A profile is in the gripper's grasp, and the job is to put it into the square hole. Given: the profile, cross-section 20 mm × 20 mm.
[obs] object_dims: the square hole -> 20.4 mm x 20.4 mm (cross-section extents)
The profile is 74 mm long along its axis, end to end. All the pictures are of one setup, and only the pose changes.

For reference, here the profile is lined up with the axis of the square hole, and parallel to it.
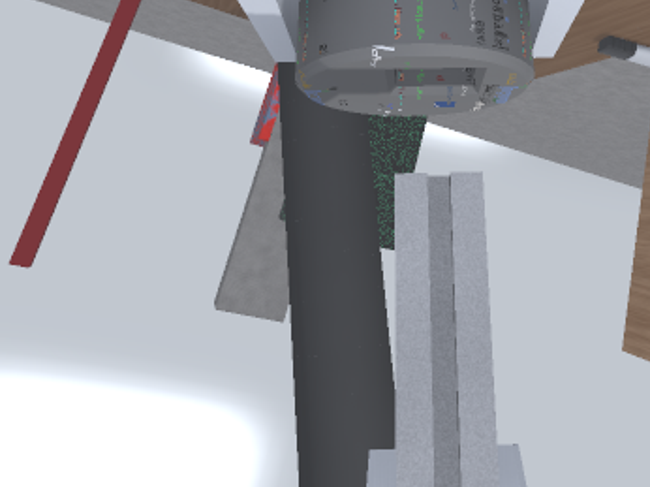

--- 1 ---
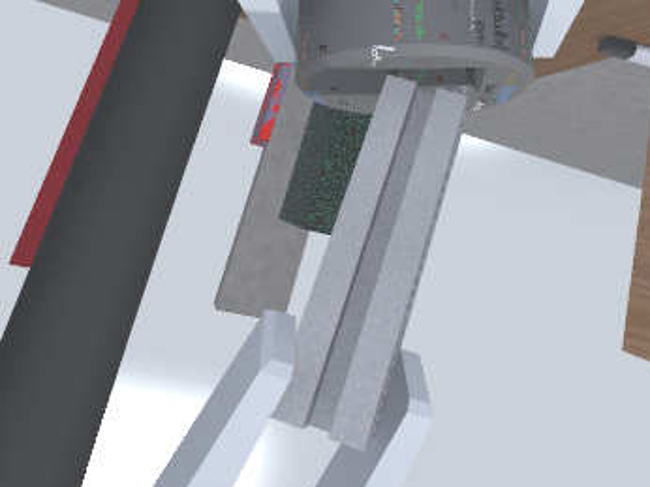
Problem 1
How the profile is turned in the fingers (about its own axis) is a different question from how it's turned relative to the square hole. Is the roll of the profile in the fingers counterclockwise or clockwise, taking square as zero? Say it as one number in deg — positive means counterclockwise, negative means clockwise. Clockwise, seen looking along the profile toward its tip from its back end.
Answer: 27
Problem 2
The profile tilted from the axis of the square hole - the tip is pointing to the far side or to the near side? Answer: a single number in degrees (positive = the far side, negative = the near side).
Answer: 4
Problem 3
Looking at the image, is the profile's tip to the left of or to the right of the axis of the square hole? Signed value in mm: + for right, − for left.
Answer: -2
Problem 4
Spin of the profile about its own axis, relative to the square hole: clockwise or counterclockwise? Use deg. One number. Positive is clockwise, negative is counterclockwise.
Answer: -3
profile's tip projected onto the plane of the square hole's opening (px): (428, 83)

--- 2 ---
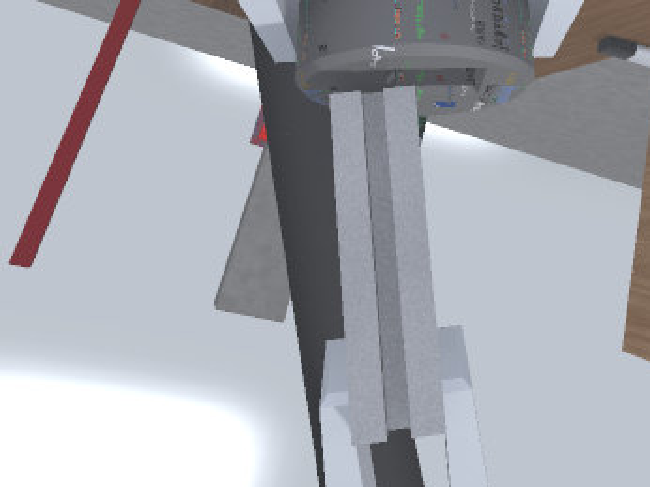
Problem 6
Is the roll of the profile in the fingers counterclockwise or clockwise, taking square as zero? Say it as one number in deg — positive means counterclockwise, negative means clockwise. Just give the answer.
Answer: 0
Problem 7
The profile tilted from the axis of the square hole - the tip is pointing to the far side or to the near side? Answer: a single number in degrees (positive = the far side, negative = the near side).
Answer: -9
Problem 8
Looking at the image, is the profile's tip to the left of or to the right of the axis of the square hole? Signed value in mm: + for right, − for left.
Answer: -15
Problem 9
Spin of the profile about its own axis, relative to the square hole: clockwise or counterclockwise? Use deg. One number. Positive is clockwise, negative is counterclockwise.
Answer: 0
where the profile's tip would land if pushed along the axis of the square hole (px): (374, 81)

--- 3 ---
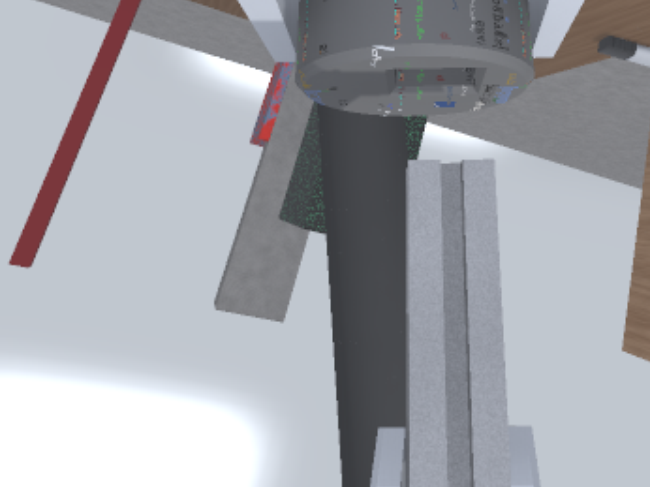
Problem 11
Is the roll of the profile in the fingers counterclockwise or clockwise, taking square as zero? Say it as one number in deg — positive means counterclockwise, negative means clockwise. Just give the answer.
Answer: -7
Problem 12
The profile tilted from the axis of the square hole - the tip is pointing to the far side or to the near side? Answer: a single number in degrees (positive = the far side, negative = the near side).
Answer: -1
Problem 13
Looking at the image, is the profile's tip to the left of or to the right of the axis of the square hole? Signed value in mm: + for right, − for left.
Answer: 3
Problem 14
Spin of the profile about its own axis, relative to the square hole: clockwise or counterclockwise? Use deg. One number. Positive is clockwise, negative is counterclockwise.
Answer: 3
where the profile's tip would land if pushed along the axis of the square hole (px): (444, 83)

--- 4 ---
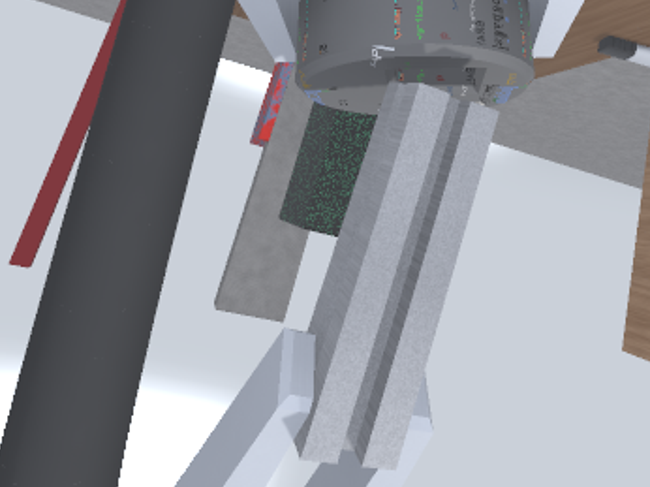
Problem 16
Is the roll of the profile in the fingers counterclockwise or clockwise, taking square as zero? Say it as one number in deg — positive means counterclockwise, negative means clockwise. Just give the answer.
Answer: -2
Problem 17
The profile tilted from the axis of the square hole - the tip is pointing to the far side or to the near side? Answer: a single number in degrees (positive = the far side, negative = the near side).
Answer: -8
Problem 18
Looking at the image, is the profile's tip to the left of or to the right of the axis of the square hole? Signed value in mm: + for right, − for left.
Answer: 2
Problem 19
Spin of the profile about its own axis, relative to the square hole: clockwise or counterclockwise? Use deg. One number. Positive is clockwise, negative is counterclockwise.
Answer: 24
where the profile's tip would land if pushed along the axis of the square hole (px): (440, 65)

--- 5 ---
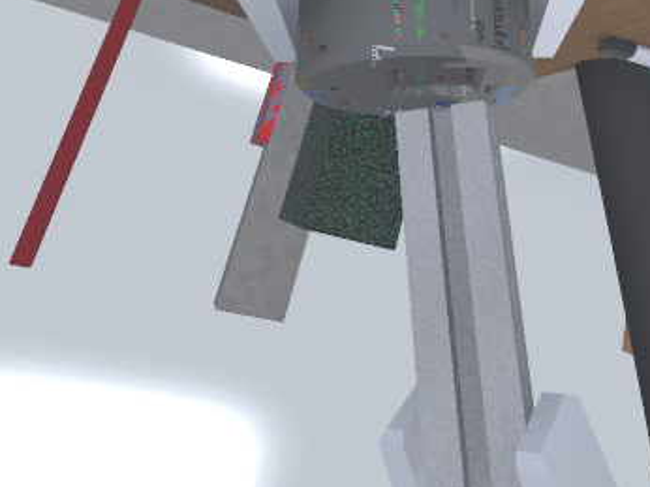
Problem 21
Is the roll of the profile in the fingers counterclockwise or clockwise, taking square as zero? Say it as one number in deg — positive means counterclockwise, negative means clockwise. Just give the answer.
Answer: -23
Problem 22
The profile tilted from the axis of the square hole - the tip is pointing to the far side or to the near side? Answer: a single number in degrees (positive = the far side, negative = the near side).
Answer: -2
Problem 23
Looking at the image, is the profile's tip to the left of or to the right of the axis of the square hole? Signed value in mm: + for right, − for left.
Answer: 3
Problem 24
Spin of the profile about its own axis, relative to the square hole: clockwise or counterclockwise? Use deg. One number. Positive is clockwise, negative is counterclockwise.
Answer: -14
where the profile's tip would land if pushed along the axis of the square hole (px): (446, 68)

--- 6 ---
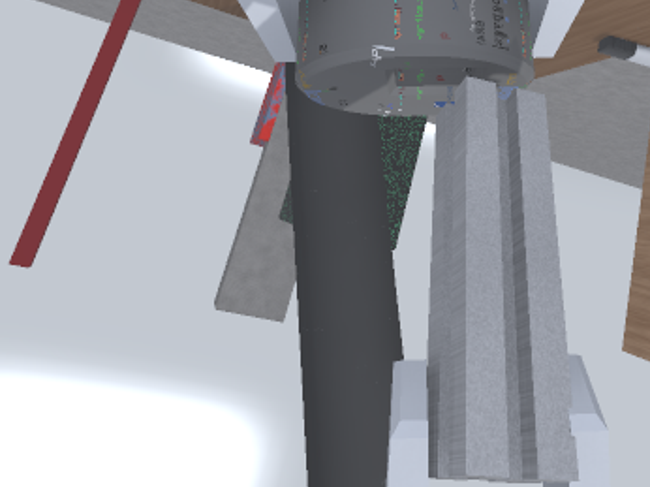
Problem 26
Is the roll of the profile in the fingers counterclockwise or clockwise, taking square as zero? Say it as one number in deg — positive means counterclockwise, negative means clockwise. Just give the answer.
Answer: -19
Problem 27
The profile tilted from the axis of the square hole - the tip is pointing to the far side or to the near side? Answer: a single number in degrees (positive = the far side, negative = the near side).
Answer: 17
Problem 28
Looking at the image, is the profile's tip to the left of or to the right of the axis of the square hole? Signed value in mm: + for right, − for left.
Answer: 13
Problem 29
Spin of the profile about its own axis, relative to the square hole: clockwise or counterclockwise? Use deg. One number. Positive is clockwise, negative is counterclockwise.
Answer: 19
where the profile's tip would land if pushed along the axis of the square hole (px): (486, 75)

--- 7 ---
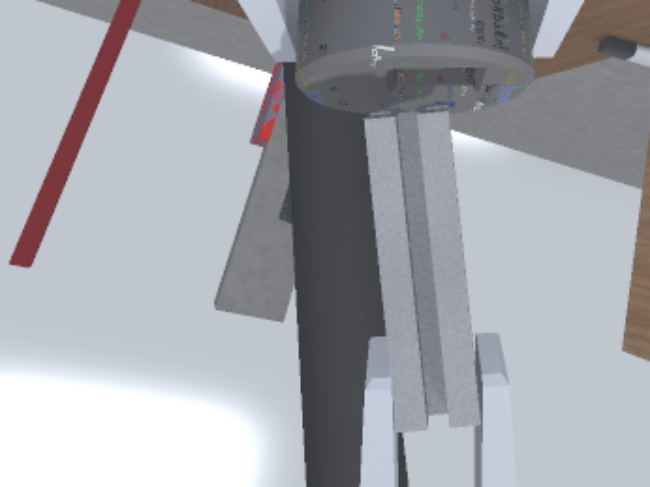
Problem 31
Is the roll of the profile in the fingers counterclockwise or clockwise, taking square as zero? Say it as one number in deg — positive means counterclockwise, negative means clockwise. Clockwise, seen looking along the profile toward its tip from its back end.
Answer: 3
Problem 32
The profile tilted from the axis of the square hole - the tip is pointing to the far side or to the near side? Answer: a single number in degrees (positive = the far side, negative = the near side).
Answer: -20
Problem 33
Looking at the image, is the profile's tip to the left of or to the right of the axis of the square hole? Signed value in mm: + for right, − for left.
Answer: -7
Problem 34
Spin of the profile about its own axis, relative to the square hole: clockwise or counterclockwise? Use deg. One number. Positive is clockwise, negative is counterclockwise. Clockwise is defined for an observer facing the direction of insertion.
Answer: -4
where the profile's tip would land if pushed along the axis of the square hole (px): (408, 83)
